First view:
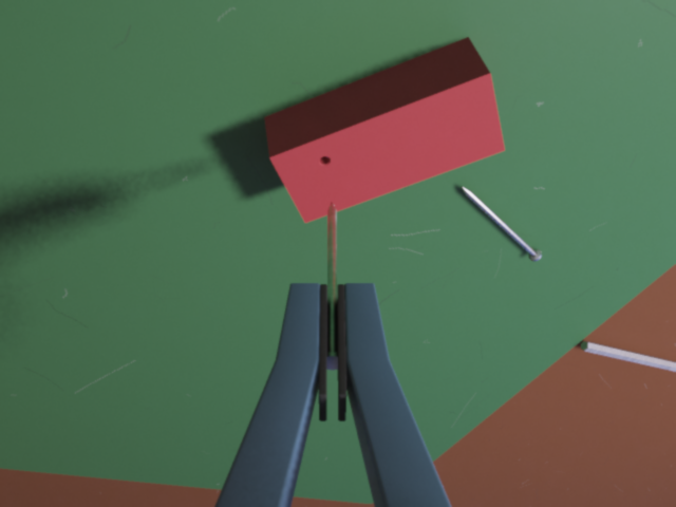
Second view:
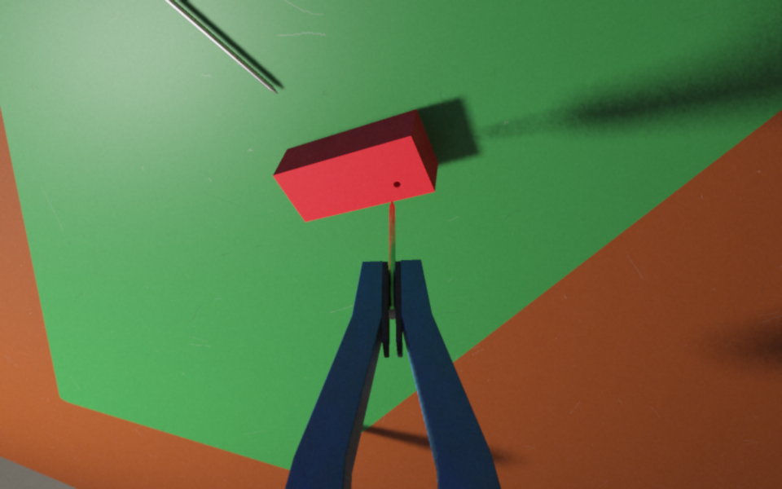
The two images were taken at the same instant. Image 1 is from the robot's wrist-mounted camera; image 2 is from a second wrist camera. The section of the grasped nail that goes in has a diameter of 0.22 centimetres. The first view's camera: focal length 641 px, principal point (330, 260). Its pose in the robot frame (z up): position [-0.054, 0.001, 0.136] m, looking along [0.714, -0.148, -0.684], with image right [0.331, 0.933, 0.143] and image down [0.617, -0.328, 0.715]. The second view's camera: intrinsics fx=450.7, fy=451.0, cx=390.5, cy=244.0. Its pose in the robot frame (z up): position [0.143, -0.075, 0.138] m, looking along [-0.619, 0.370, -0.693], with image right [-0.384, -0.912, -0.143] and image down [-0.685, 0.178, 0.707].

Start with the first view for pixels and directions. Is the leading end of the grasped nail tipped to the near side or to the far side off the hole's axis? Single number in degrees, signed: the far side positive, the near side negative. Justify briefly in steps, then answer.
If it were straight, the grasped nail would be seen about 42° from end-on
It's seen about 40° from end-on
Its back end leans 42 - 40 = 2° to the near side, so its leading end points to the far side
Answer: 2

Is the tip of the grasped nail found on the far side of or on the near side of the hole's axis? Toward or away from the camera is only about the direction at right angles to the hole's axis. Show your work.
The first view: leading end at (331, 202), hole at (324, 161)
The second view: leading end at (392, 201), hole at (397, 184)
Let g be the gap along the axis, d the offset away from the first view's camera, and s the offset to the right in the first view
s ≈ -0.5 mm
In the first view it looks 10.5 mm out along the axis: 0.62 g + 0.79 d = 10.5
In the second view it looks 6.1 mm out along the axis: 0.62 g - 0.72 d + 0.29 s = 6.1
Solving: g = 13.3 mm, d = 2.8 mm
Answer: Far side
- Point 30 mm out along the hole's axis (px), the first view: (342, 239)
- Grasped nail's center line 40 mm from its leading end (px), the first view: (332, 325)
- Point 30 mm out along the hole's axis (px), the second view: (385, 239)
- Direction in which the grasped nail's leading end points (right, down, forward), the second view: [0.00, -0.72, 0.70]
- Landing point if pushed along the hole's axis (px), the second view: (397, 178)
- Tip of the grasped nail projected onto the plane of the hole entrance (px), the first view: (324, 169)
